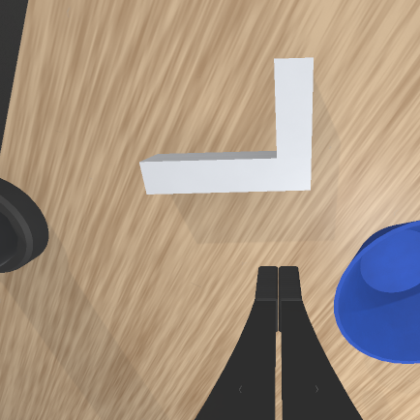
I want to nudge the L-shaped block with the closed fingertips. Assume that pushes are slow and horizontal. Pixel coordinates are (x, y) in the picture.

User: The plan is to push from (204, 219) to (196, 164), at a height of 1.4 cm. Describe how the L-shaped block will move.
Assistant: It slides, and turns clockwise by about 20° (seen from above).
